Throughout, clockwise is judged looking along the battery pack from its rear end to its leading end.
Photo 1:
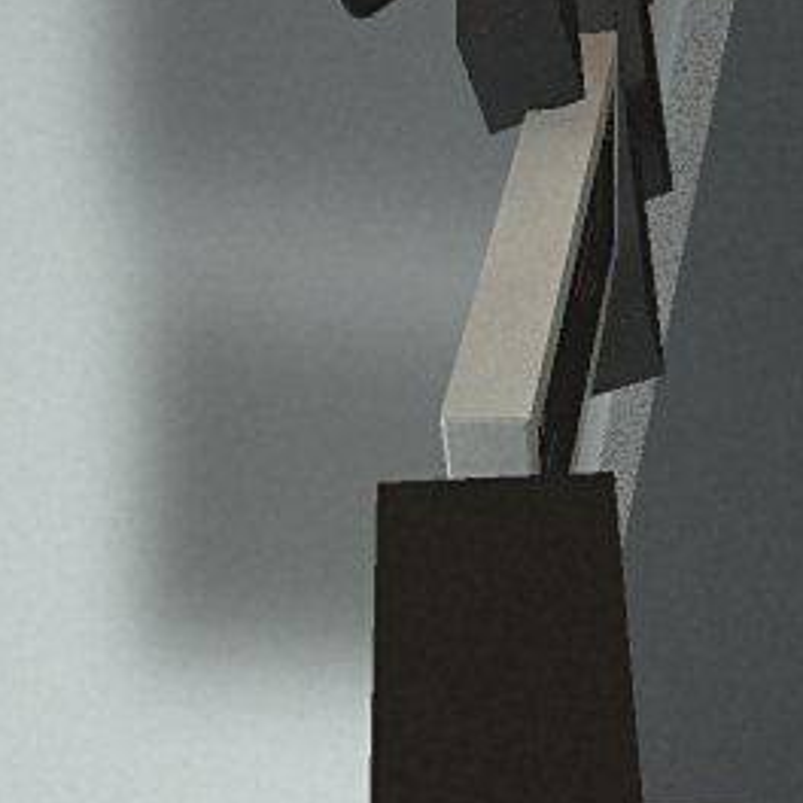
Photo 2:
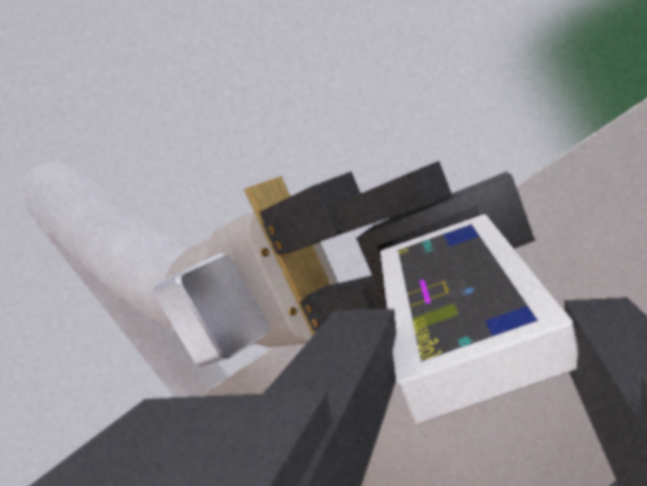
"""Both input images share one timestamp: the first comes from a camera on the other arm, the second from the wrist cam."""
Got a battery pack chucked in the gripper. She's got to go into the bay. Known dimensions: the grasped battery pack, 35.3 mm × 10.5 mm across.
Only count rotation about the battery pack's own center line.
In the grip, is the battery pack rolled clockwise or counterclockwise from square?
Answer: Counterclockwise
